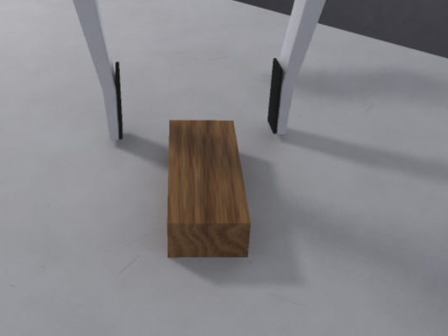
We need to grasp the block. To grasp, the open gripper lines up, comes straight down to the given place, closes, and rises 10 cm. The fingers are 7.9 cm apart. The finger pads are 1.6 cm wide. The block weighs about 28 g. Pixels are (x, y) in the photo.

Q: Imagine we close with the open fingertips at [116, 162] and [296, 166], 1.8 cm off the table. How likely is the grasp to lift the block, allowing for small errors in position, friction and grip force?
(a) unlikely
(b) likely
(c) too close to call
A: c
